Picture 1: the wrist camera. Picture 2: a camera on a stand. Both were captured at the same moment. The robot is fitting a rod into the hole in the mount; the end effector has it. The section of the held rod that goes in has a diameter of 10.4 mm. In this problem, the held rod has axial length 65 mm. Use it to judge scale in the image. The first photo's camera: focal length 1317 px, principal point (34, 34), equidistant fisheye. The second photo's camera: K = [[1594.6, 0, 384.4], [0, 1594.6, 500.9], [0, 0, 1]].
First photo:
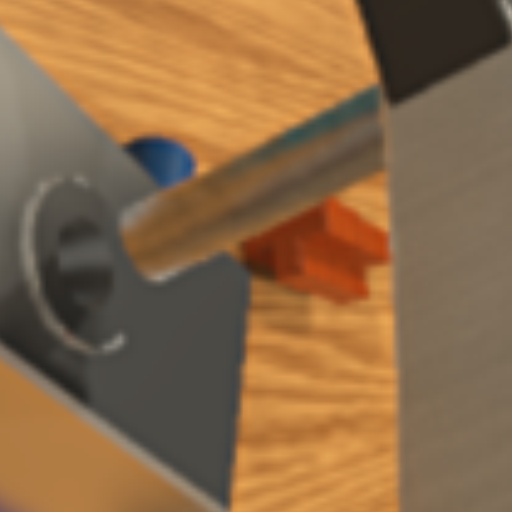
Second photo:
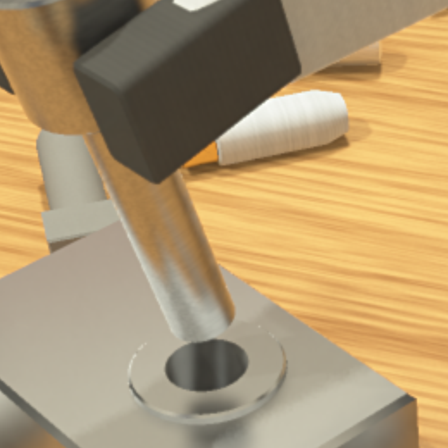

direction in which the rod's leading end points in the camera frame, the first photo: [-0.80, 0.46, 0.38]
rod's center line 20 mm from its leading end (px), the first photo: (271, 181)
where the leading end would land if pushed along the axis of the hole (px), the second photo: (210, 366)
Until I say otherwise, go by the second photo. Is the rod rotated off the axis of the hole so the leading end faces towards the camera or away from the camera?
away
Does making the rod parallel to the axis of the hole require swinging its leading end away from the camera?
no
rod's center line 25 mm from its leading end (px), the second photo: (150, 195)
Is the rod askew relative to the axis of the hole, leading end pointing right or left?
right
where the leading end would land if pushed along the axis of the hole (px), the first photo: (83, 260)
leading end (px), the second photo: (202, 317)
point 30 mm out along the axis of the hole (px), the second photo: (180, 201)
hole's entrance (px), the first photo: (86, 262)
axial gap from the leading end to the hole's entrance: 10 mm
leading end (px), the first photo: (141, 245)
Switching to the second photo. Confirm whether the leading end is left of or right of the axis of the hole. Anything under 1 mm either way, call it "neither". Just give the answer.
neither
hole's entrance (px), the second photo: (206, 364)
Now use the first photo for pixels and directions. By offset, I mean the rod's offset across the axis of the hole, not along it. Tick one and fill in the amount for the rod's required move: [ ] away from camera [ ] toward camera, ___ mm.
Away from camera, 1 mm
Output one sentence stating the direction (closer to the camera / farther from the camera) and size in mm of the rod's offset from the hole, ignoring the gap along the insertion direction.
The rod is 1 mm closer to the camera.
